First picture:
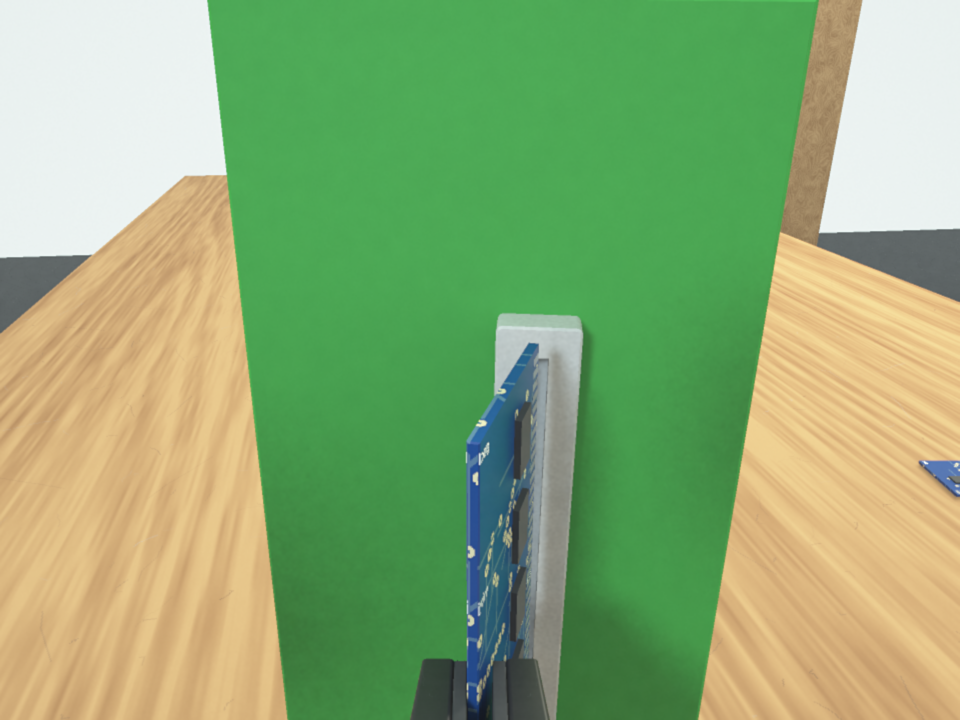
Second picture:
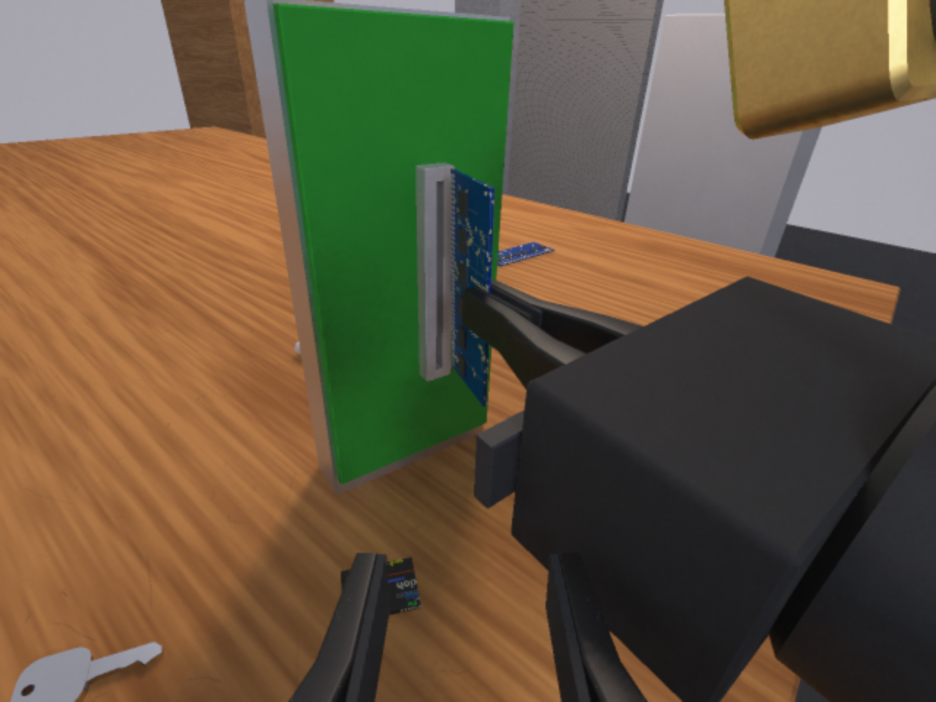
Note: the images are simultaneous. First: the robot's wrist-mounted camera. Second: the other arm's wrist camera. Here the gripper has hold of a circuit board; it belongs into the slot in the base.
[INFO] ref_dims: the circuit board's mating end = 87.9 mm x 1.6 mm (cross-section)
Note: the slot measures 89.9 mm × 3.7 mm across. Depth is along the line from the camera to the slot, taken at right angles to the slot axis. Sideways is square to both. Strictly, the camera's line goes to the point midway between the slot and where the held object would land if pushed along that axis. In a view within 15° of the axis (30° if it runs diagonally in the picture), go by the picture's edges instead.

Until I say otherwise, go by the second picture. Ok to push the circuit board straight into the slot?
No. Swing the circuit board's back end 5.9° toward the top of the picture and 9.5° away from the viewer, pivoting on its leading end. Move the circuit board 5.7 mm toward the bottom of the picture and 5.0 mm away from the viewer. Then guide it straight in.
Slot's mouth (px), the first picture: (527, 576)
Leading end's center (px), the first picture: (526, 582)
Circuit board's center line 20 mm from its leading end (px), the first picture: (498, 664)
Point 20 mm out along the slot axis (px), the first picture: (526, 654)
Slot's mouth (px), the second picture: (439, 284)
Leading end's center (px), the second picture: (453, 277)
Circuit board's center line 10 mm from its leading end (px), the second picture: (462, 286)
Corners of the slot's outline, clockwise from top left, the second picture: (436, 182), (444, 181), (442, 367), (436, 369)
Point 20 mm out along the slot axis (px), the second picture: (465, 301)
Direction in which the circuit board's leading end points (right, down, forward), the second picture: [-0.40, -0.47, 0.79]
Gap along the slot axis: 11.1 mm
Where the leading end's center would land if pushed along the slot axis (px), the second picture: (439, 268)
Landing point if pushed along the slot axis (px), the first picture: (527, 543)

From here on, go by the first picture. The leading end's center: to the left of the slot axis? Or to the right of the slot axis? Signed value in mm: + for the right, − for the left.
-0.2

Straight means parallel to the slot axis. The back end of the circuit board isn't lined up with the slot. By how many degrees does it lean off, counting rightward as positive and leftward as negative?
-11.1°
